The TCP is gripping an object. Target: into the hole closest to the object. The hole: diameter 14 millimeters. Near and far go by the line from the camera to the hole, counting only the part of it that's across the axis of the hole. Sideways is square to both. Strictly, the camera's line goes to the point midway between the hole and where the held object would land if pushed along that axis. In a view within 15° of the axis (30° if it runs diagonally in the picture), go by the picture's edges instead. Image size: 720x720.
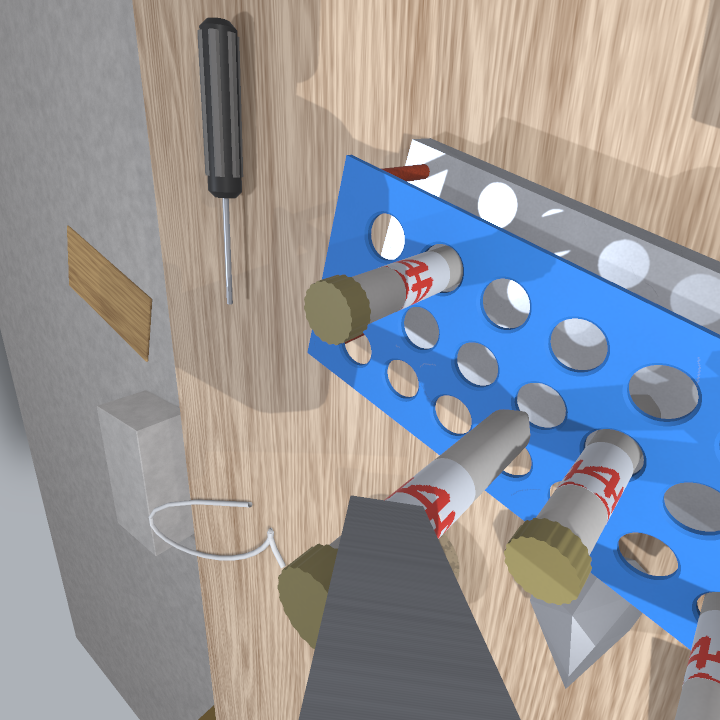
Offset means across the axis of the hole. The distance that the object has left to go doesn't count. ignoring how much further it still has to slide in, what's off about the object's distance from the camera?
it's too far

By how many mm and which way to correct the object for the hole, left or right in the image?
1.2 mm right

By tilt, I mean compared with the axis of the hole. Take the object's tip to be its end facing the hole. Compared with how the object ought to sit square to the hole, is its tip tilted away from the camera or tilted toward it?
Away from the camera
